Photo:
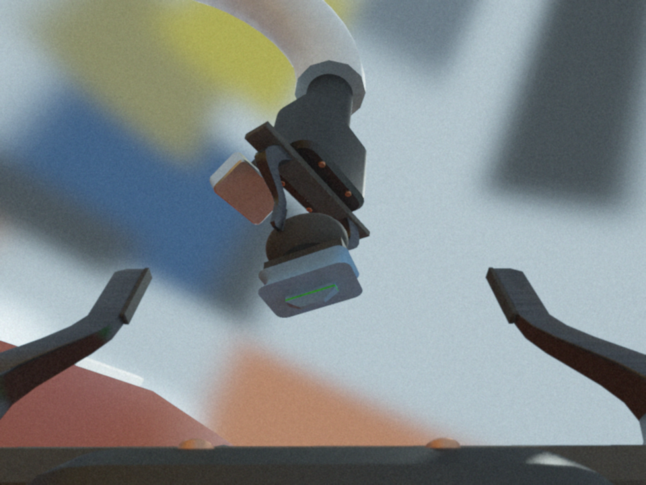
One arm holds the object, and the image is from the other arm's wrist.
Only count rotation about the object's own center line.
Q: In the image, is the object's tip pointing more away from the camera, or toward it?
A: Toward

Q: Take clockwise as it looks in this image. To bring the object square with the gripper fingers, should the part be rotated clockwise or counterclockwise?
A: Counterclockwise
